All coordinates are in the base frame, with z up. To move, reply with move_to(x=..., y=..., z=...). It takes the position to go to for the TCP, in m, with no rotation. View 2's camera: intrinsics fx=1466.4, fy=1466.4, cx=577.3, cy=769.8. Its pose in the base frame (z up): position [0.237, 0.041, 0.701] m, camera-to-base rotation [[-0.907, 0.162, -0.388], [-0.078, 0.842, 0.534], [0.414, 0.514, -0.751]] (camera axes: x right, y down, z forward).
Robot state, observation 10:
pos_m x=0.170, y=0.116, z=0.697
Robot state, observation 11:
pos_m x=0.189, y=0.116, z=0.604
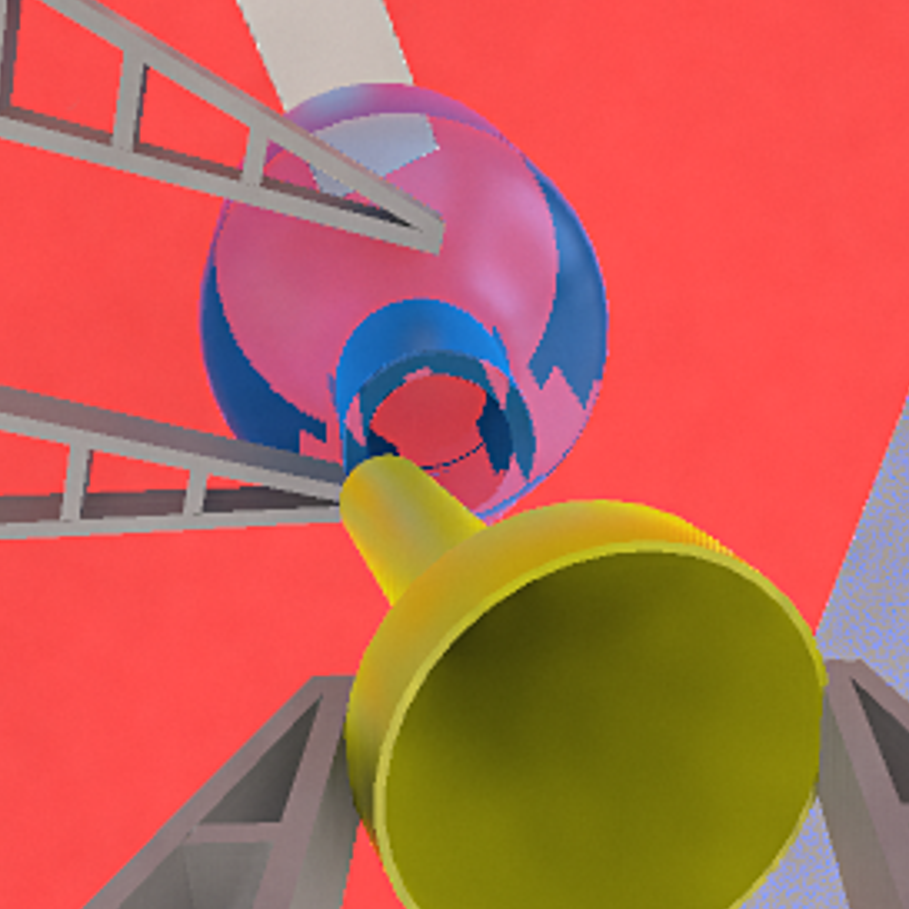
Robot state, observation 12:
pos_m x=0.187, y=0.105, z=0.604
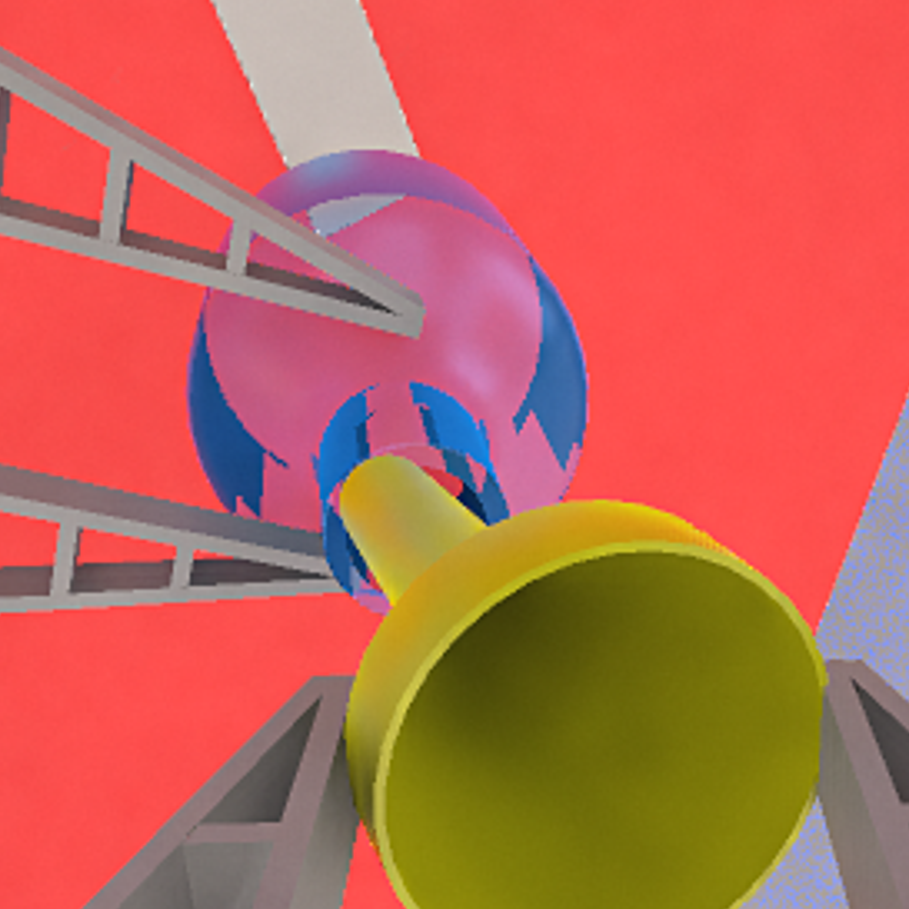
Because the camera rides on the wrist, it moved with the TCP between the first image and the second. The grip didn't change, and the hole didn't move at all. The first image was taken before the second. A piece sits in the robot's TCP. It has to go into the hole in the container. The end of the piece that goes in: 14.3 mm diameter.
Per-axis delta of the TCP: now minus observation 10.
x=0.017, y=-0.011, z=-0.093

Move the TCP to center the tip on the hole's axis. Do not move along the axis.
move_to(x=0.183, y=0.110, z=0.605)
